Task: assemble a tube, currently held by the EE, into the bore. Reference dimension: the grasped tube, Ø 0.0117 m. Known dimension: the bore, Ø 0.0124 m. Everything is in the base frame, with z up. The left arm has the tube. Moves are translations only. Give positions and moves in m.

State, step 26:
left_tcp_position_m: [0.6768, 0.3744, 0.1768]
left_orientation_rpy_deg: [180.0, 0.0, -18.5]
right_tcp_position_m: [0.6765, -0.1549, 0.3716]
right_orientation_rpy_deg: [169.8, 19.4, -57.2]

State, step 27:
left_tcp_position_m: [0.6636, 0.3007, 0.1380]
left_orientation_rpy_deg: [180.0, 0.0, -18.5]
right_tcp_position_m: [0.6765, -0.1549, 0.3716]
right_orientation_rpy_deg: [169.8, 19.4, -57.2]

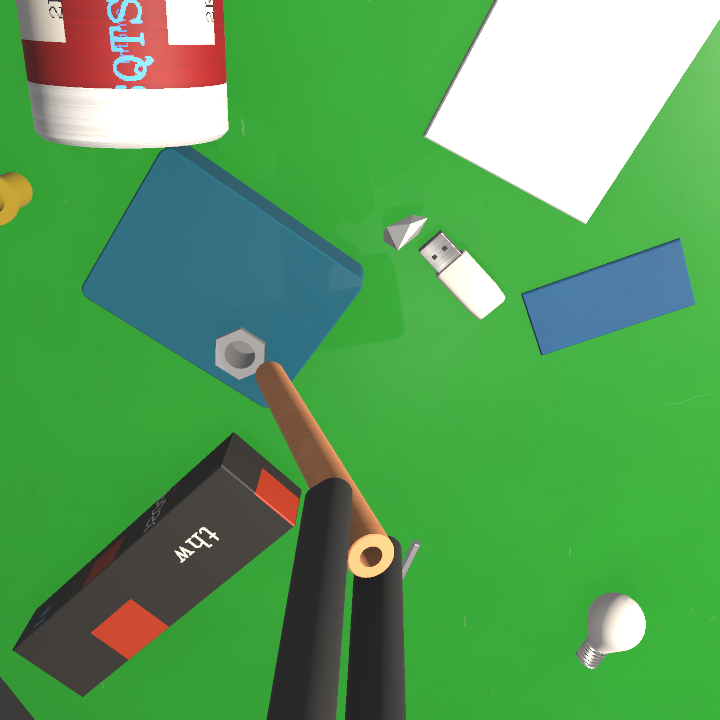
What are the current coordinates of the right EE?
[0.6765, -0.1549, 0.3716]
